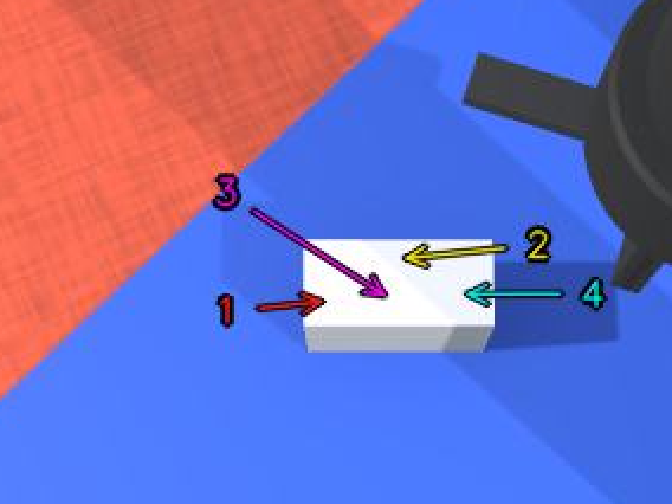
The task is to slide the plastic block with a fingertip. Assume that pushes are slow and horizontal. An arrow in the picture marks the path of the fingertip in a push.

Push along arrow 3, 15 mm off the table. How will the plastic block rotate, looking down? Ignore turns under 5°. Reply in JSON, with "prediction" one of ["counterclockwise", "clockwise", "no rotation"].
{"prediction": "counterclockwise"}
